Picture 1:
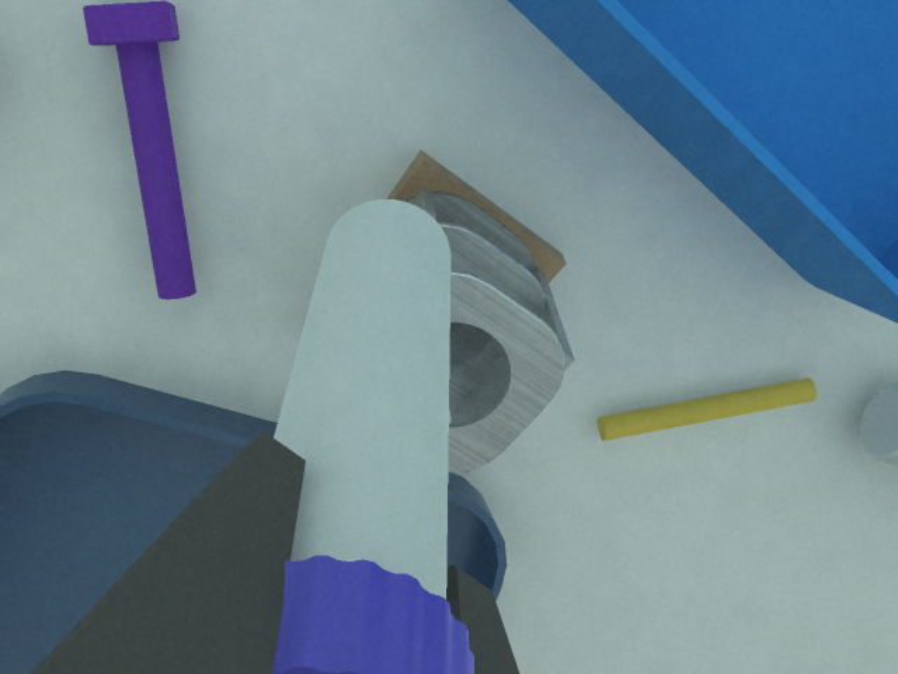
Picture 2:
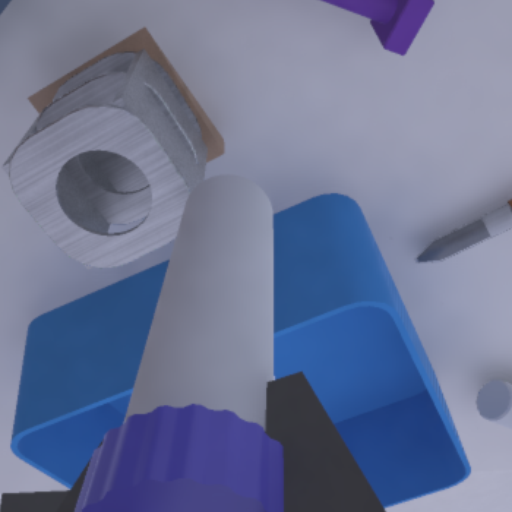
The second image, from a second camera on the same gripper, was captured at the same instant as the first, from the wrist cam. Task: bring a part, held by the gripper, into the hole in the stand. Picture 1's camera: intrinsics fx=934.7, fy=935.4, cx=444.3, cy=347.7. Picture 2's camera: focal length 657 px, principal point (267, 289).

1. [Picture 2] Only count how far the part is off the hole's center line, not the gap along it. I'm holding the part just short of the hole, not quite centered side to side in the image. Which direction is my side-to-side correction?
Leftward.

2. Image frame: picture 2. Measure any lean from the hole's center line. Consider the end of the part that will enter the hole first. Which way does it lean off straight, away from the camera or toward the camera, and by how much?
Away from the camera, 3.8°

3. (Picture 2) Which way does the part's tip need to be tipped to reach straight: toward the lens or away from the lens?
Toward the lens, by 3.8°.

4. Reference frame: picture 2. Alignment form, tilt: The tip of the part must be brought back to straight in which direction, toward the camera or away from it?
The tip must be brought back 3.8° toward the camera.

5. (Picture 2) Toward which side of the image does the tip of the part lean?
Right
